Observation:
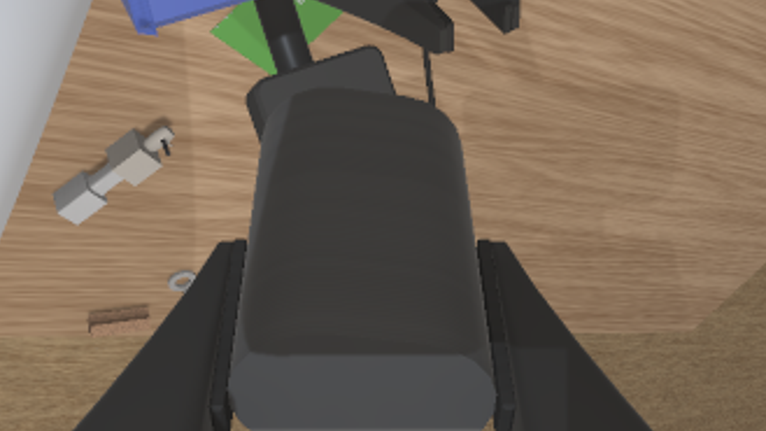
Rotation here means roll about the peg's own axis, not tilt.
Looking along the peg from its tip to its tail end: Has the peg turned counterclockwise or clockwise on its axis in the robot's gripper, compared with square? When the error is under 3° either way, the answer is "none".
counterclockwise
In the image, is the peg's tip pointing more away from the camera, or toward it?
away
